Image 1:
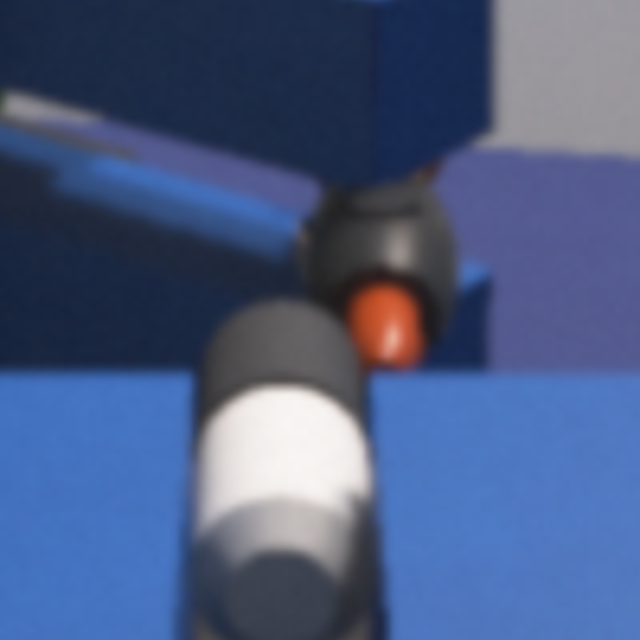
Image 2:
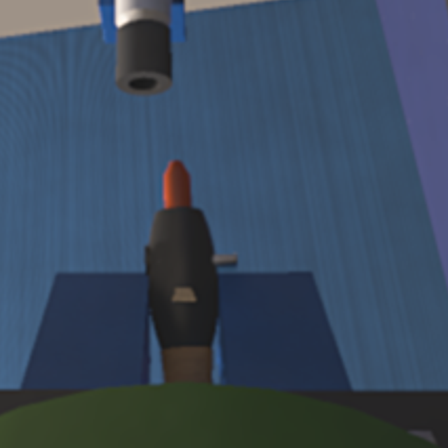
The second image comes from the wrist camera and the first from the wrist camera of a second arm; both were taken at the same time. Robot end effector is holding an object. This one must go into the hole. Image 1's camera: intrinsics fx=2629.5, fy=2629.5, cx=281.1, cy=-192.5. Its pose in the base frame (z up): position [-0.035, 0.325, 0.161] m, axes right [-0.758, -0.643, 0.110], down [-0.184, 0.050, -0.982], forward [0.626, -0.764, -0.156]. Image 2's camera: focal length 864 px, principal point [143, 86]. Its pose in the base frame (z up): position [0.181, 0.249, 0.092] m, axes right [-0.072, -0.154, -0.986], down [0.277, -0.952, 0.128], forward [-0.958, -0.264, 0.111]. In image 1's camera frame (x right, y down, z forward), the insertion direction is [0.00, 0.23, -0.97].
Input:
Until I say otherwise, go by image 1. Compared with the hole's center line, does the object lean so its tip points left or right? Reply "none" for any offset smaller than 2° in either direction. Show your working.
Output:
Tip at [385, 371]
20 mm back along its center line: [379, 252]
If it were straight, that would be at [373, 243]
The difference has a component of 5.6 px right
At about 14.74 px/mm, that's 5.6 / 14.74 = 0.4 mm
Its back end leans asin(0.4 / 20) = 1° that way, so its tip points left
Answer: none
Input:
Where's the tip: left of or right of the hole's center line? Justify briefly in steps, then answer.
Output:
Tip at [385, 371], hole at [281, 375]
Gap along the axis ≈ 10.8 mm
Pushed straight in, it lands at [392, 454]
Its miss has a component of 107.2 px right
Scale that way ≈ 17.78 px/mm
Offset = 107.2 / 17.78 = 6.0 mm
Answer: right
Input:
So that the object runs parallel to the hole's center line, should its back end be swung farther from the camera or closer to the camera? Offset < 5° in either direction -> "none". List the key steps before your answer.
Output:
Tip at [385, 371]
20 mm back along its center line: [379, 252]
If it were straight, that would be at [373, 243]
The difference has a component of 9.9 px farther from the camera
At about 13.79 px/mm, that's 9.9 / 13.79 = 0.7 mm
Its back end leans asin(0.7 / 20) = 2° that way, so its tip points closer to the camera
Answer: none
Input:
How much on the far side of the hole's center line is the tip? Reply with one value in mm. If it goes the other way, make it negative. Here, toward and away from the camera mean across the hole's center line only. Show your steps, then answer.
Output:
Image 1: tip at [385, 371], hole at [281, 375]
Image 2: tip at [176, 162], hole at [144, 84]
Let g be the gap along the axis, d the offset away from image 1's camera, and s the offset to the right in image 1
s ≈ 6.0 mm
In image 1 it looks 0.2 mm out along the axis: 0.43 g - 0.9 d + 0.04 s = 0.2
In image 2 it looks 12.3 mm out along the axis: 0.91 g + 0.42 s = 12.3
Solving: g = 10.7 mm, d = 5.2 mm
Answer: 5.2
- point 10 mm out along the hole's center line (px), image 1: [281, 302]
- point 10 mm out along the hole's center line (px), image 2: [144, 143]
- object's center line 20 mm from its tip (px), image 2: [183, 290]
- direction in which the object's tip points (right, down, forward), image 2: [-0.04, -0.92, 0.40]
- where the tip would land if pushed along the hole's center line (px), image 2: [175, 99]
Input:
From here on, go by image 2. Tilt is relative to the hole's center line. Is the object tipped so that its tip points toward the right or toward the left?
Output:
Its tip points toward the left.
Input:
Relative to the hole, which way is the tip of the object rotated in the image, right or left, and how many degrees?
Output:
Left, 2 degrees
